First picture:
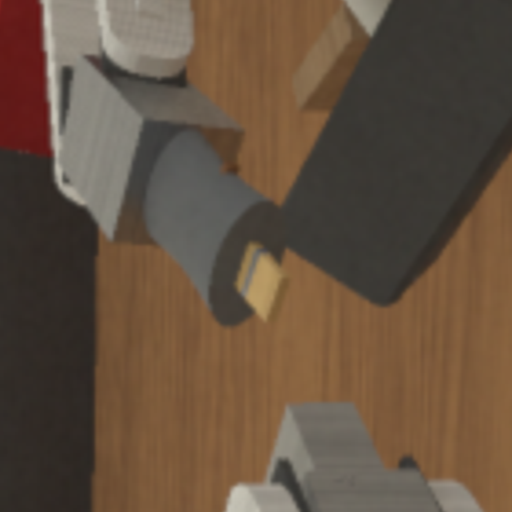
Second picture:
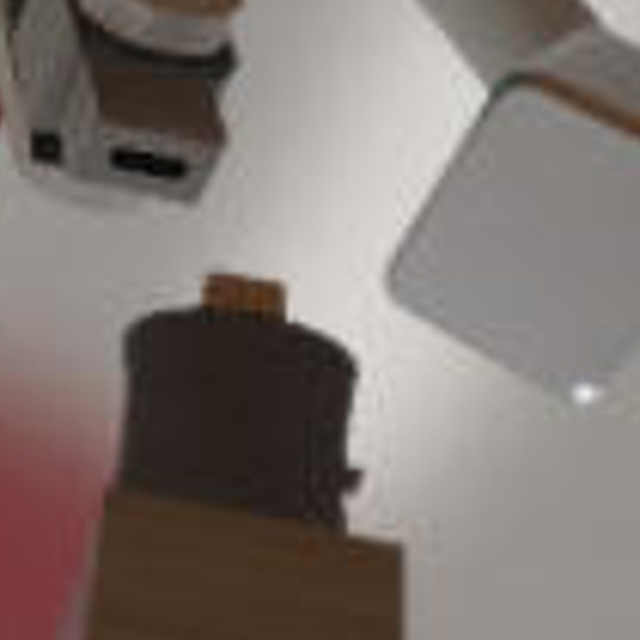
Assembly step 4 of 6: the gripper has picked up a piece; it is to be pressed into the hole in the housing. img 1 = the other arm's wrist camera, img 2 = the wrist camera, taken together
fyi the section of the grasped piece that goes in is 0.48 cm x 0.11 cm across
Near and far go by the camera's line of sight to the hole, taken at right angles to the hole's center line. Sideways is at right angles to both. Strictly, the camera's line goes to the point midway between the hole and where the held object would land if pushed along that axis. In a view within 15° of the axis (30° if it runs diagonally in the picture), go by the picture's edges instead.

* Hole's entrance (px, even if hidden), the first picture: (306, 439)
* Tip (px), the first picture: (278, 300)
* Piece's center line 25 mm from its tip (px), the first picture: (180, 190)
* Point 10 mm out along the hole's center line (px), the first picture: (272, 358)
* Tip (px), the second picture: (245, 282)
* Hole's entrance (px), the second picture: (149, 164)
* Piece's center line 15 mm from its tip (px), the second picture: (232, 448)
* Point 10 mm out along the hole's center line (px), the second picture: (170, 248)
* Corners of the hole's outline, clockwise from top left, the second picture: (115, 146), (191, 163), (182, 181), (107, 165)
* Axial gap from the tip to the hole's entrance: 13.2 mm
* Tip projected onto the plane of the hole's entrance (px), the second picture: (211, 169)
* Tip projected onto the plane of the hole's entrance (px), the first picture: (324, 403)

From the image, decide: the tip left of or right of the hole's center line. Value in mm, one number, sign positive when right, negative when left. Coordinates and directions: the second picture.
3.6

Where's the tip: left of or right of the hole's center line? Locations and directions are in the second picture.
Right

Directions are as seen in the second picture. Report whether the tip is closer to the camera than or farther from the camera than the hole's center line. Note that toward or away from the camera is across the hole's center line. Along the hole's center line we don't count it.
Farther
